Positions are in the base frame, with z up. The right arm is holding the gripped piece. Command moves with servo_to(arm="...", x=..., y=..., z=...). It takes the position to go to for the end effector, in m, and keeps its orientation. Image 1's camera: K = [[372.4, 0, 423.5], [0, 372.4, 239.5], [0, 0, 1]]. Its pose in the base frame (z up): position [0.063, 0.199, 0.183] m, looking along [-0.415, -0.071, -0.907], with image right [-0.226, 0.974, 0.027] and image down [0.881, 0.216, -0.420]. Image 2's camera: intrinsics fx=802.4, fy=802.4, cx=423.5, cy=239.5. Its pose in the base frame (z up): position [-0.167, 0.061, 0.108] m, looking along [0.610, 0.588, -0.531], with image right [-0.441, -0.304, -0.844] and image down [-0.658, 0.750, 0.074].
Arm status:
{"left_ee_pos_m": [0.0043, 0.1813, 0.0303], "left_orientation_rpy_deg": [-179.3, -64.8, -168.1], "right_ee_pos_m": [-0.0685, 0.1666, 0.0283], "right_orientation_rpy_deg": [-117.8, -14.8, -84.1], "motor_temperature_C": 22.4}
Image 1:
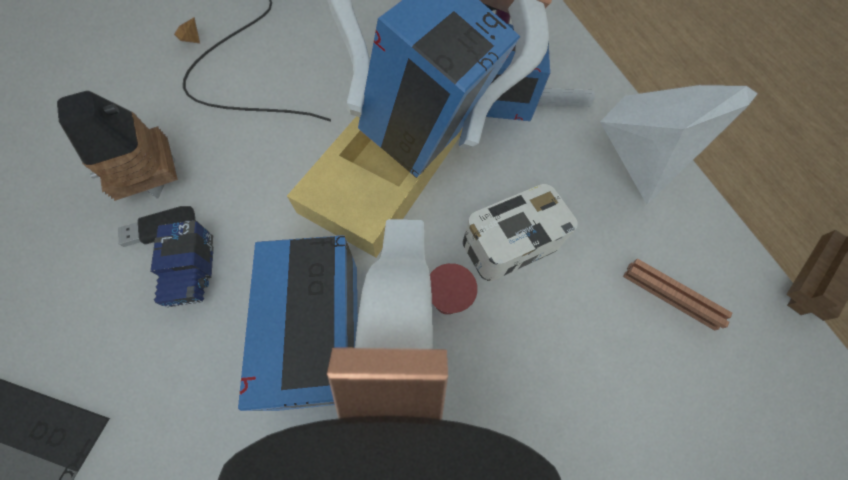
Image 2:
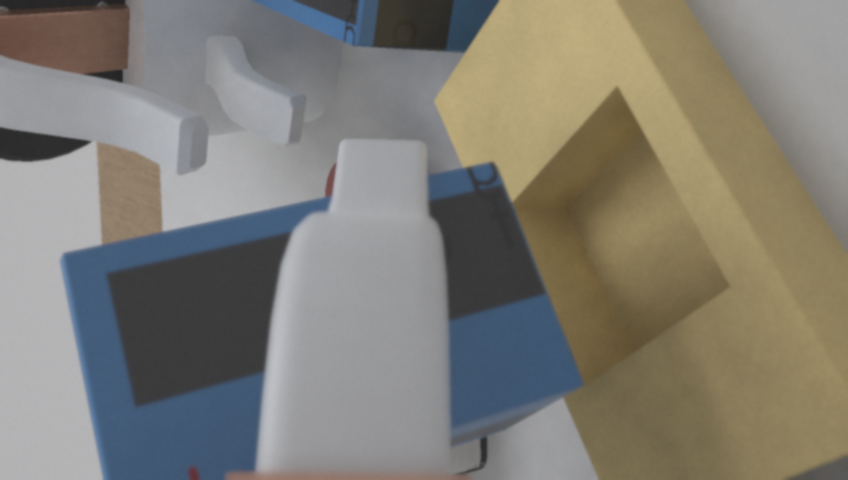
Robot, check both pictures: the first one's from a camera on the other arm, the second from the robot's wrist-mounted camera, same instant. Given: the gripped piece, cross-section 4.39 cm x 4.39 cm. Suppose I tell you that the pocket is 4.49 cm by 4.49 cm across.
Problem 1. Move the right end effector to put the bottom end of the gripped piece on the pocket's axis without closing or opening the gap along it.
servo_to(arm="right", x=-0.0684, y=0.1517, z=0.0283)
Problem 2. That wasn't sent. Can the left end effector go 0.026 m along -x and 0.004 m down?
servo_to(arm="left", x=-0.0217, y=0.1813, z=0.0263)
